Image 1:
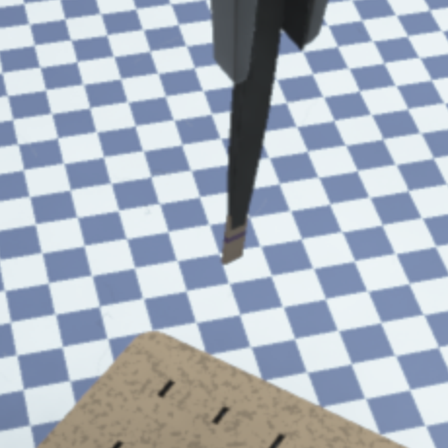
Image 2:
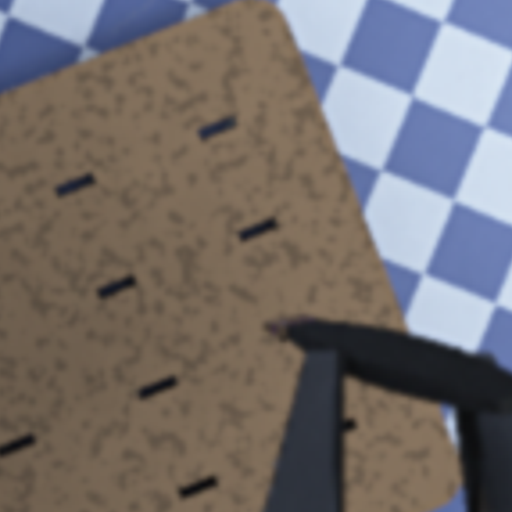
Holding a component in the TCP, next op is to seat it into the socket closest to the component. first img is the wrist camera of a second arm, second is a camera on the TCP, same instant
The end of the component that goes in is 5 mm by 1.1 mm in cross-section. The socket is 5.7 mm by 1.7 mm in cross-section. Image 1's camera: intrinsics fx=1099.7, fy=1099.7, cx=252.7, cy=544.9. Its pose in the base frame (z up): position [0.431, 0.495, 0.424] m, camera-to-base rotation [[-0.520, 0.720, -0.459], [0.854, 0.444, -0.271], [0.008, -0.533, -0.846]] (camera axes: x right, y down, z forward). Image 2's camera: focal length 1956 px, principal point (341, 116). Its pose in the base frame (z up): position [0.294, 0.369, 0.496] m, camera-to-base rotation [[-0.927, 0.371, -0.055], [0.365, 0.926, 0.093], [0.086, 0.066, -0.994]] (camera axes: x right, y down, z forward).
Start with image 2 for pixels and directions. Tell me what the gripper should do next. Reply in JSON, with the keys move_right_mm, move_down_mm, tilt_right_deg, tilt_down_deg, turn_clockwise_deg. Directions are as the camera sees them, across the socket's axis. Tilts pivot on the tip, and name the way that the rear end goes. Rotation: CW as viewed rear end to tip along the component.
{"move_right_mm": -0.7, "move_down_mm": -4.2, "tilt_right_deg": -12, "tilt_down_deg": 4, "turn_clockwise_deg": -13}
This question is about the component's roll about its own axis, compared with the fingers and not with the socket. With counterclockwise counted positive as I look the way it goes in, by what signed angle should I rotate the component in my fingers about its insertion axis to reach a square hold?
-9°
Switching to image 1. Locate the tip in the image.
(231, 260)
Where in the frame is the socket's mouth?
(220, 415)
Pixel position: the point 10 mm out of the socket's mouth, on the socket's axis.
(219, 387)
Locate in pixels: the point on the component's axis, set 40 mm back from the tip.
(257, 52)
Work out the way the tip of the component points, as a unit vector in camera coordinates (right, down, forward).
[-0.12, 0.67, 0.73]
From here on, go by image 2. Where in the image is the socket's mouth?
(258, 229)
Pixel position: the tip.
(283, 321)
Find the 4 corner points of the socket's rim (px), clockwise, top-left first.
(236, 231), (274, 216), (279, 227), (241, 242)
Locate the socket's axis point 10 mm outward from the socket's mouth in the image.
(261, 238)
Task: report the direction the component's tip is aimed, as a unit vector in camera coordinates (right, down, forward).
[-0.28, 0.01, 0.96]
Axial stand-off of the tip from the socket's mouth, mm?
51.0 mm
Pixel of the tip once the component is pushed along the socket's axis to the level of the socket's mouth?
(263, 259)
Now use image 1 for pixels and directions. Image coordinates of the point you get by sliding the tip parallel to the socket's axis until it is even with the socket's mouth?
(233, 425)
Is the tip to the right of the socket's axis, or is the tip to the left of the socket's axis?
Right
